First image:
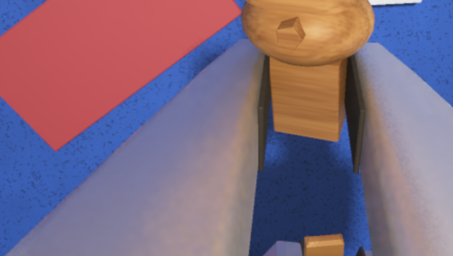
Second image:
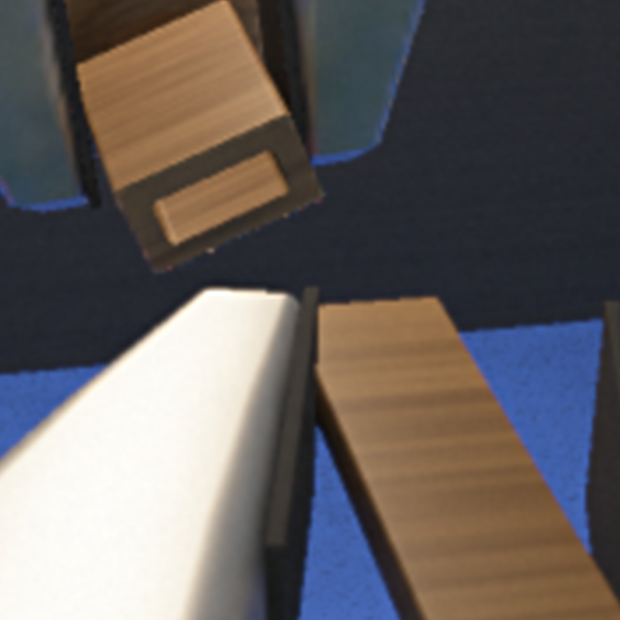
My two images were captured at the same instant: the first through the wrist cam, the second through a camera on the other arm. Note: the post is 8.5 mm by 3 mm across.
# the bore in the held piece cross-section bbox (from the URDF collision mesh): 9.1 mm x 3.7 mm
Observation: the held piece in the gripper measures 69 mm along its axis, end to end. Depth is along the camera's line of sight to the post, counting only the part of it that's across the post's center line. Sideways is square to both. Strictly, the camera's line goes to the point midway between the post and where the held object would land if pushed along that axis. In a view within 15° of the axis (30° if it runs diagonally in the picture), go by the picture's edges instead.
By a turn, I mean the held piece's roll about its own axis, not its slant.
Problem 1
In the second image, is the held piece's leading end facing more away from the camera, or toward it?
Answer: Toward
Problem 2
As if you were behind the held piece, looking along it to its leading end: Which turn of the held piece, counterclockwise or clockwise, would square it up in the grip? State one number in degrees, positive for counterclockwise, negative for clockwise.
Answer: 15
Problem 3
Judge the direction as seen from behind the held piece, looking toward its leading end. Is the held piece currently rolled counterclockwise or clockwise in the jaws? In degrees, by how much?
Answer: 15 degrees clockwise
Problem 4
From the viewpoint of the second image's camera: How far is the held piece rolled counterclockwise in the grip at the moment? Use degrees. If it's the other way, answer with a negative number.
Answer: 15
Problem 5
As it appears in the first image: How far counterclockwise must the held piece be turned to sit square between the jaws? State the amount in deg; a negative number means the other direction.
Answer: 15
